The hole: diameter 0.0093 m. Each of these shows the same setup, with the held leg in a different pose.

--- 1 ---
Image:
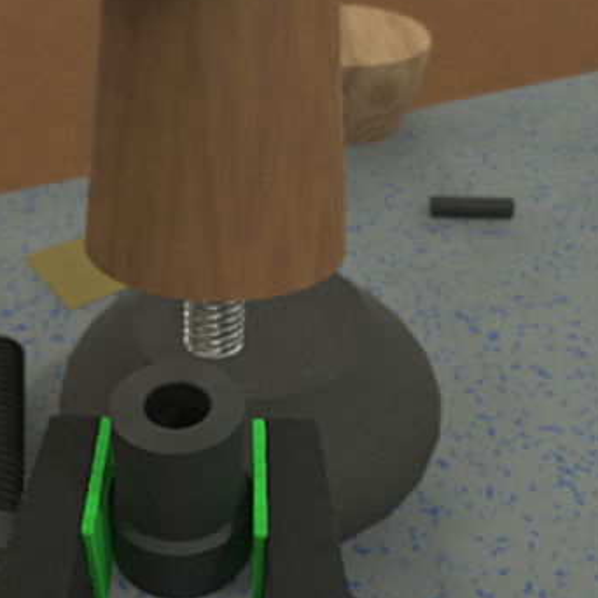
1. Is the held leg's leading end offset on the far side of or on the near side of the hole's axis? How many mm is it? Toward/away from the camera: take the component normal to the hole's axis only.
Far side, 1.1 mm
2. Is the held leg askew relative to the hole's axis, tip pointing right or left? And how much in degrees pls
Left, 2°
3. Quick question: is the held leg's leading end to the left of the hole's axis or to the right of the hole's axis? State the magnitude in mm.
Right, 5.2 mm
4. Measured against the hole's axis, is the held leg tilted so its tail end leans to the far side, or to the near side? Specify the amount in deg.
Far side, 6°
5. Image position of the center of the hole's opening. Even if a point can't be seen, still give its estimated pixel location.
(177, 403)
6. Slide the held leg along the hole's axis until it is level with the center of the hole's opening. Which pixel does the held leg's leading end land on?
(214, 397)

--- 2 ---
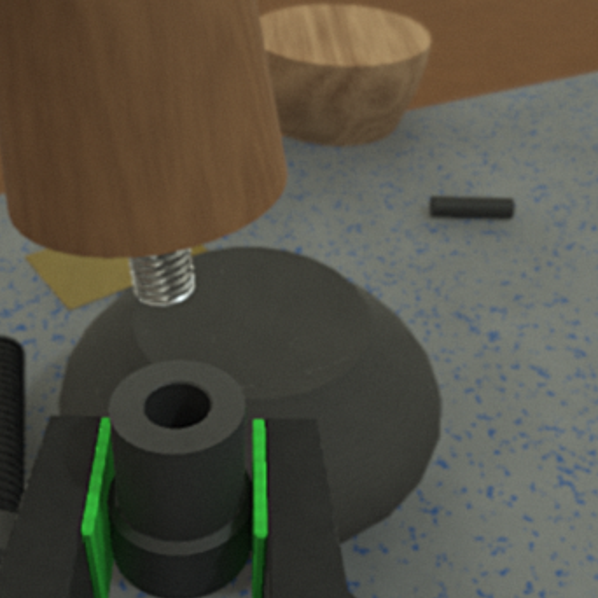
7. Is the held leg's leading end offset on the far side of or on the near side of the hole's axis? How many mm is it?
Far side, 0.9 mm
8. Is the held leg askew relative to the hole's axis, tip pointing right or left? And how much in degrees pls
Right, 5°
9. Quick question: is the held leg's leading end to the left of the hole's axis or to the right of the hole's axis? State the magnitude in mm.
Left, 1.0 mm
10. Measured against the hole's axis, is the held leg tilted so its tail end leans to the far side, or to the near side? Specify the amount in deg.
Near side, 1°
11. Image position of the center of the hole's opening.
(177, 403)
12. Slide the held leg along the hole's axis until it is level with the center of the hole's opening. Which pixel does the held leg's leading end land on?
(169, 399)

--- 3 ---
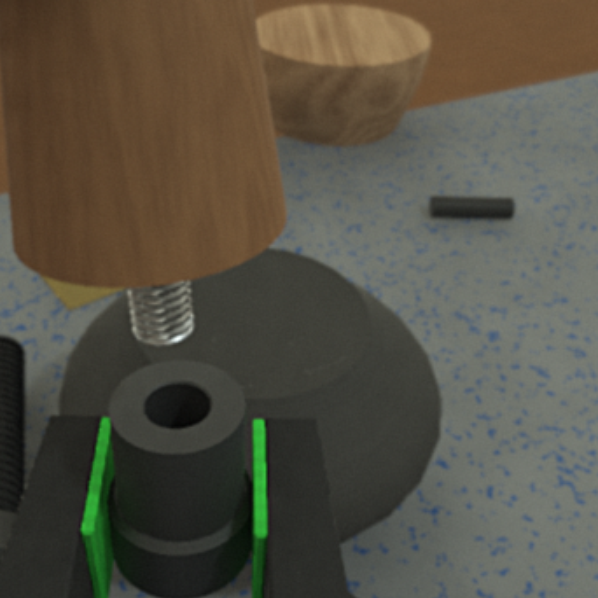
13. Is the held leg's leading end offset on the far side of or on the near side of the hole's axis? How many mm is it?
Near side, 1.0 mm
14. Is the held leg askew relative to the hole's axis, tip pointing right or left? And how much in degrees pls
Right, 4°
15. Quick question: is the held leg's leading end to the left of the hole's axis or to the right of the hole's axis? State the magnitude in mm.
Left, 1.4 mm
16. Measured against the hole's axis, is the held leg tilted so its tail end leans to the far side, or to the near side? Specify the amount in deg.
Far side, 5°
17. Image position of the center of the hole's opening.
(177, 403)
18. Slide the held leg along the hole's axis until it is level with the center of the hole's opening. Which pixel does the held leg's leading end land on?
(167, 409)

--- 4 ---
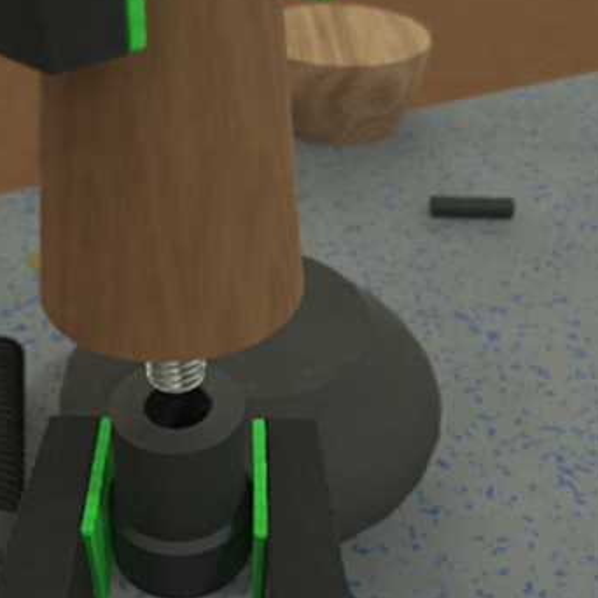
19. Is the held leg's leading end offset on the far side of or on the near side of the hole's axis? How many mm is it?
0.0 mm
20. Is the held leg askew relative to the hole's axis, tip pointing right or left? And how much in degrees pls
0°
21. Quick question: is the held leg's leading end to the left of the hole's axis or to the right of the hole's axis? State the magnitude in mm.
0.0 mm
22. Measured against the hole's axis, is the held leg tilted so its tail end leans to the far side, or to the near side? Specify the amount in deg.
0°
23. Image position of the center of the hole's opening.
(177, 403)
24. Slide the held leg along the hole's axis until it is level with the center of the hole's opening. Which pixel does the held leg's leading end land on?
(177, 403)

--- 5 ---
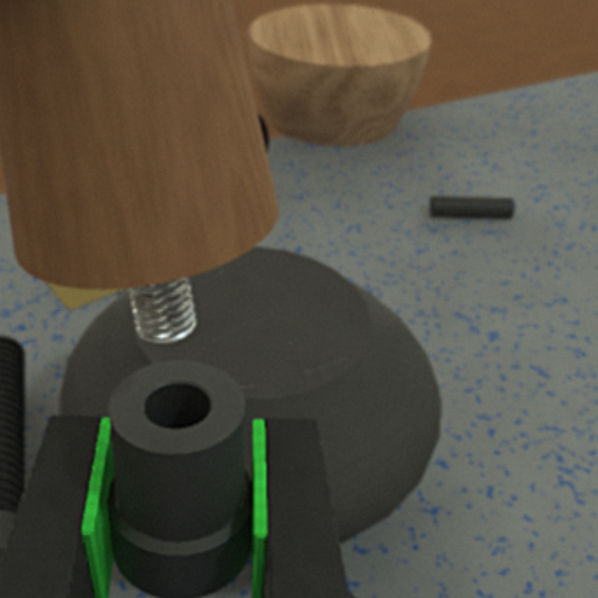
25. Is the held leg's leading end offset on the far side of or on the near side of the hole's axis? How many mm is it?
Far side, 1.3 mm
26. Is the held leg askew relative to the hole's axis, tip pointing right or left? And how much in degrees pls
Right, 7°
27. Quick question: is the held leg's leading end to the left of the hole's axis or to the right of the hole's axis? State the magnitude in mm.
Left, 1.0 mm
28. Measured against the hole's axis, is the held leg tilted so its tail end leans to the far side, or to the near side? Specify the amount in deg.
Far side, 5°
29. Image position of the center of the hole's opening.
(177, 403)
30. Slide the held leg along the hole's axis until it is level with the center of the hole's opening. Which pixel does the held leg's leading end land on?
(170, 397)

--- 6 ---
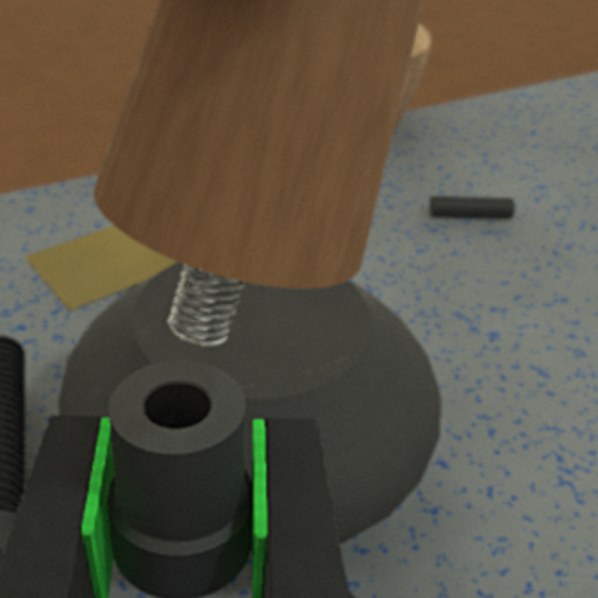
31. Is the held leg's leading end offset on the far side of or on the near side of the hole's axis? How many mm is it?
Near side, 3.2 mm
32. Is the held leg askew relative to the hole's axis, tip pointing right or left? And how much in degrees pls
Left, 15°
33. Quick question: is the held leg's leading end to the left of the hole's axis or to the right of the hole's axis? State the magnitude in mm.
Right, 3.0 mm
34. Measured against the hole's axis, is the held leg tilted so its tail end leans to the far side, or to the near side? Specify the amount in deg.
Far side, 7°
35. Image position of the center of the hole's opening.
(177, 403)
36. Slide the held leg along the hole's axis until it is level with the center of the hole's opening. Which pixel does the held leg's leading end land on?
(199, 418)

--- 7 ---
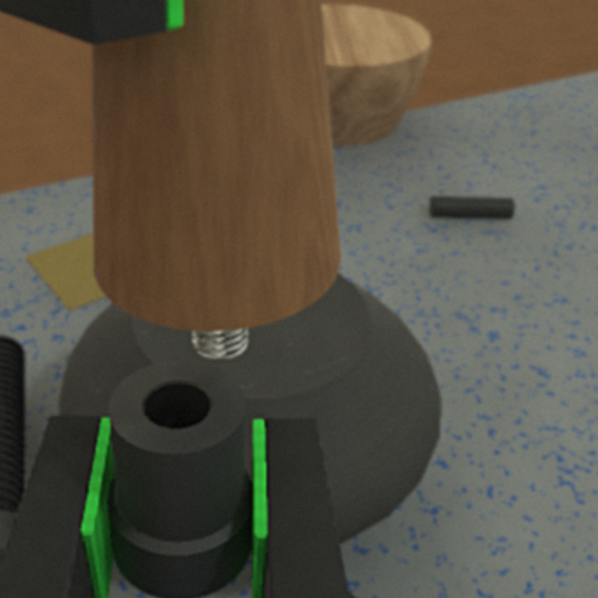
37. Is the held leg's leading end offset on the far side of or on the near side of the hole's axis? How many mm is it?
Far side, 7.2 mm
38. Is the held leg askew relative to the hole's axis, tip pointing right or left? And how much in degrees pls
Right, 2°
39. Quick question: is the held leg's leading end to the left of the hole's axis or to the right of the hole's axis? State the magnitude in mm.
Right, 6.3 mm
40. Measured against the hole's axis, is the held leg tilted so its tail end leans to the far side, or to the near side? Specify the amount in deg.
Near side, 2°
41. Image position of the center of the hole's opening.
(177, 403)
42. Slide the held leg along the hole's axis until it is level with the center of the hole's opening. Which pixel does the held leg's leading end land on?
(220, 369)

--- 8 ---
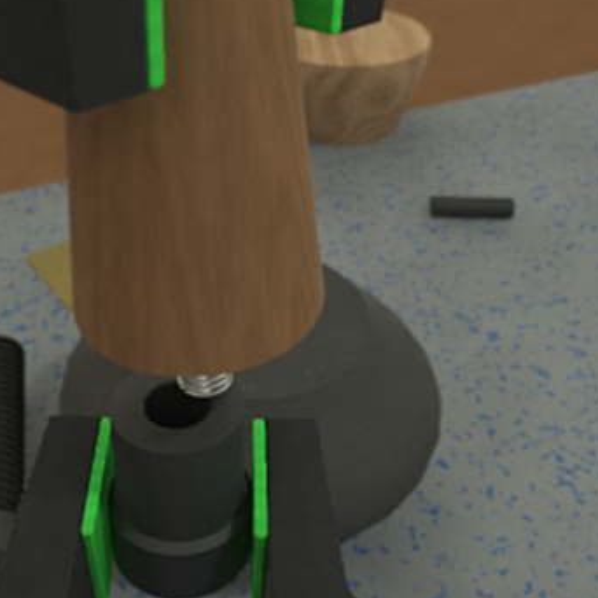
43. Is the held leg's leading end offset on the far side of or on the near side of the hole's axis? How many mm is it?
Far side, 3.6 mm
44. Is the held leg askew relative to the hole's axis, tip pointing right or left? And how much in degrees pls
Right, 3°
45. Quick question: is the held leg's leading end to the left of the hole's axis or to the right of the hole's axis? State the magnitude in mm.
Right, 4.0 mm
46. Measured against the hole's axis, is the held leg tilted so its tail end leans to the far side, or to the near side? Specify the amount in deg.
Near side, 2°
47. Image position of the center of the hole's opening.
(177, 403)
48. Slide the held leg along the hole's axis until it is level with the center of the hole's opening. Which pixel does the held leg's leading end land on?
(205, 385)
